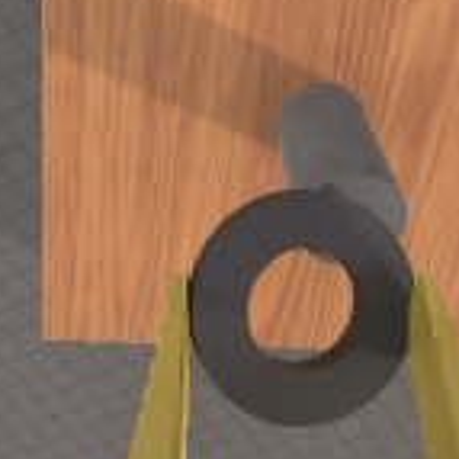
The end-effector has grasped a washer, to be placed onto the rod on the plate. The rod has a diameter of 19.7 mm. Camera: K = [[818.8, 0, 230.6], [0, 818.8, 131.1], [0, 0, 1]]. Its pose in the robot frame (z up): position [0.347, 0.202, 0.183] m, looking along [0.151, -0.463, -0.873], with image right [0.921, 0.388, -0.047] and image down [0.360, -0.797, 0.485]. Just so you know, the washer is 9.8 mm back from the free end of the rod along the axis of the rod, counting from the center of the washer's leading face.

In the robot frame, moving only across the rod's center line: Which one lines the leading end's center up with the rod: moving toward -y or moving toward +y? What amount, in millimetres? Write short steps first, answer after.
Move to the right ≈ 12.9 mm, along [0.79, 0.61, -0.11]
Move further from the camera ≈ -5.9 mm, along [0.61, -0.79, -0.04]
y: 12.9 × 0.61 + -5.9 × -0.79 = 12.5 mm
Answer: 12.5 mm +y
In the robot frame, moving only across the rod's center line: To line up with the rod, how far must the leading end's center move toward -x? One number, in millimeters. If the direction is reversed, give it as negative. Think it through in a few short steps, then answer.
Move to the right ≈ 12.9 mm, along [0.79, 0.61, -0.11]
Move further from the camera ≈ -5.9 mm, along [0.61, -0.79, -0.04]
x: 12.9 × 0.79 + -5.9 × 0.61 = 6.6 mm
Answer: -6.6
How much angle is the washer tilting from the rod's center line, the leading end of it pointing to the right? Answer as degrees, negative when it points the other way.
-16
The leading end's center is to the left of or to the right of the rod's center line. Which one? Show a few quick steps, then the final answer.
Leading end at [297, 301], rod at [353, 222]
Gap along the axis ≈ 9.8 mm
Pushed straight on, it lands at [289, 265]
Its miss has a component of 72.3 px to the left
Scale that way ≈ 5.61 px/mm
Offset = 72.3 / 5.61 = 12.9 mm
Answer: Left
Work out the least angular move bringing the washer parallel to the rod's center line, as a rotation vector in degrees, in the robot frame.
[30, 2, -3]
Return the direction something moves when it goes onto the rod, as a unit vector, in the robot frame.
[-0.11, -0.03, -0.99]
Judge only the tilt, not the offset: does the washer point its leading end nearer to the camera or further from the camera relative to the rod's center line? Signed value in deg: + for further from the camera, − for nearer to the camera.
26
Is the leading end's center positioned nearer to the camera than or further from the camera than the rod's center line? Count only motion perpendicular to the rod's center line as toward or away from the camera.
Further
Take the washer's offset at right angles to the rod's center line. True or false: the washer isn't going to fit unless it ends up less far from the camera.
True
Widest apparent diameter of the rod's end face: 112 px
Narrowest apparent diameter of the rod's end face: 88 px
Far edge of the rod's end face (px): [362, 264]
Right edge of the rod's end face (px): [407, 208]
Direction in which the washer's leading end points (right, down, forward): [-0.22, 0.00, 0.98]
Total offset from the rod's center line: 14.2 mm
